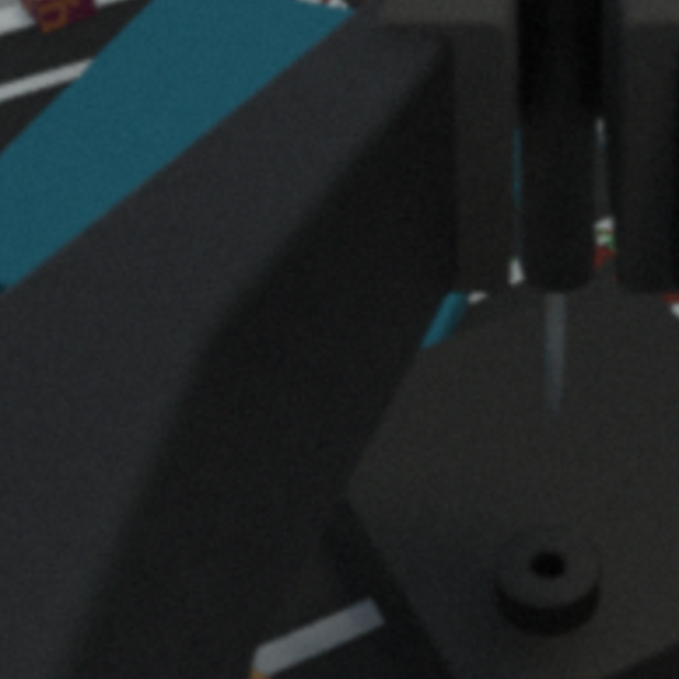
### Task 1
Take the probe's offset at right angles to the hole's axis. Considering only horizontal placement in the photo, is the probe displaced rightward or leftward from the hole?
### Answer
It's displaced rightward.
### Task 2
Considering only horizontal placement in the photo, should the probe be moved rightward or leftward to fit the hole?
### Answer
It should be moved leftward.
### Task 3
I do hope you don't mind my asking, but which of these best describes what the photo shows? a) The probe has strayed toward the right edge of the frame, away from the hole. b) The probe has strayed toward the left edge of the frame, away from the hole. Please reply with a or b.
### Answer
a
